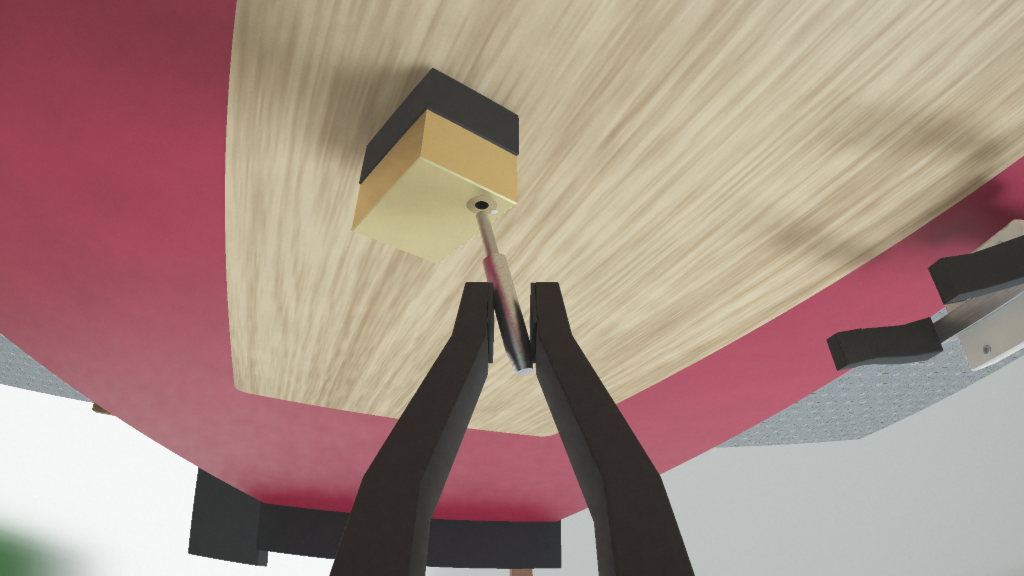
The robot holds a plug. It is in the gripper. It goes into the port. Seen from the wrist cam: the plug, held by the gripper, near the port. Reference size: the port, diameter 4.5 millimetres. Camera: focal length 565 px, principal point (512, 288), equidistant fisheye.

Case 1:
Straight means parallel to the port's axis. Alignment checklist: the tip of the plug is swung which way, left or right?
left
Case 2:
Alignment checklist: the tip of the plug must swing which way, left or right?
right
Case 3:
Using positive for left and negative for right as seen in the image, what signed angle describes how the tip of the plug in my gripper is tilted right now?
14°
